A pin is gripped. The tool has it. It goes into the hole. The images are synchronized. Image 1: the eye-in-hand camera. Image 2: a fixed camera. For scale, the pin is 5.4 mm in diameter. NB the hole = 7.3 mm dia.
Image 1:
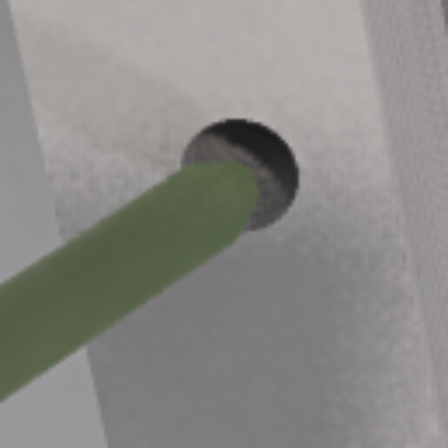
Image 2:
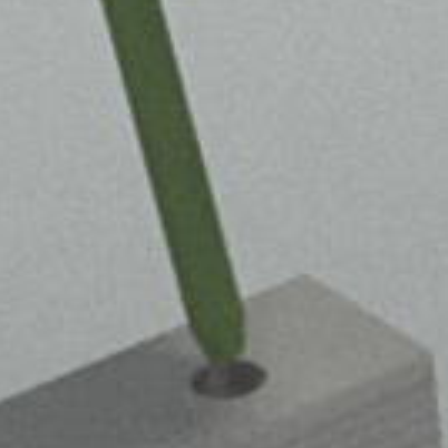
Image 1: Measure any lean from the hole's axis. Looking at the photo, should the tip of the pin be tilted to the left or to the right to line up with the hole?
To the left.

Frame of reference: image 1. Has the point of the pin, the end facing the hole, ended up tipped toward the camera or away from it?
Toward the camera

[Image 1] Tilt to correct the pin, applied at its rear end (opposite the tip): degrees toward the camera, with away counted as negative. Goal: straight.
10°

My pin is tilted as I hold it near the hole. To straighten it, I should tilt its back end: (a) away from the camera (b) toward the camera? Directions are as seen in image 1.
b
